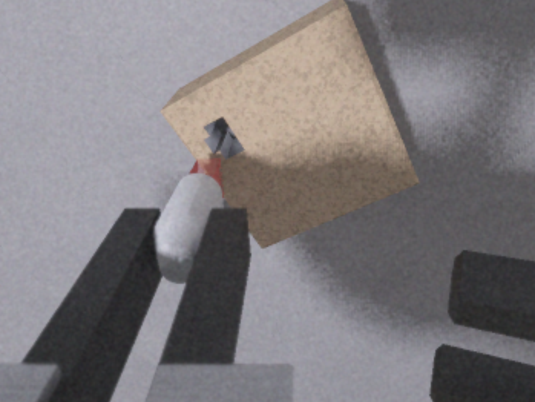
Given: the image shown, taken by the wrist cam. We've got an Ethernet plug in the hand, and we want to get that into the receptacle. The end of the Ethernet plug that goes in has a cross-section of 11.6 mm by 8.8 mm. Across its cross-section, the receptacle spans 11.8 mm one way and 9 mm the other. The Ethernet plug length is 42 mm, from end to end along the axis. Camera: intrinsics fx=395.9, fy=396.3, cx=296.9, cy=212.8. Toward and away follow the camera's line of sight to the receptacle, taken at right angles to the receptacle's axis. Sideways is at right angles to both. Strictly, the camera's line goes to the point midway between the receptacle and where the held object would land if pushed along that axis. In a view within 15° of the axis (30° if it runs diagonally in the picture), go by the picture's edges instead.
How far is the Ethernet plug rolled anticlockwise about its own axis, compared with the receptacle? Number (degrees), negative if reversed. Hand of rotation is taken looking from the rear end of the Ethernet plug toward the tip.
-27

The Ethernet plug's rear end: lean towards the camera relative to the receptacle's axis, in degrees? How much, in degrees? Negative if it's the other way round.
4

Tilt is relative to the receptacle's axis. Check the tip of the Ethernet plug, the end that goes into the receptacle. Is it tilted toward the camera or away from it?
Away from it

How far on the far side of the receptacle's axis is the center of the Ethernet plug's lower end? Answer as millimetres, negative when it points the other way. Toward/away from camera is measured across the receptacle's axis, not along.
10.1

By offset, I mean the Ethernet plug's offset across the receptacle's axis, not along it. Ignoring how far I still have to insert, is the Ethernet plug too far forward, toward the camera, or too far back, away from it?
It's too far back.

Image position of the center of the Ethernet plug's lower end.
(211, 176)

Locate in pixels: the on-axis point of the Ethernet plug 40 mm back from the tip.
(178, 259)

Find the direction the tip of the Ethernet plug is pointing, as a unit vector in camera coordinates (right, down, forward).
[-0.02, -0.51, 0.86]

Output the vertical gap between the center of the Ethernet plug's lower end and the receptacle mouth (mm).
6.0 mm

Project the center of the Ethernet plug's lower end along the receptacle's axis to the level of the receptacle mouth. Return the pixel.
(214, 167)

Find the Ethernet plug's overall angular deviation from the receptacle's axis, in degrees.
4°
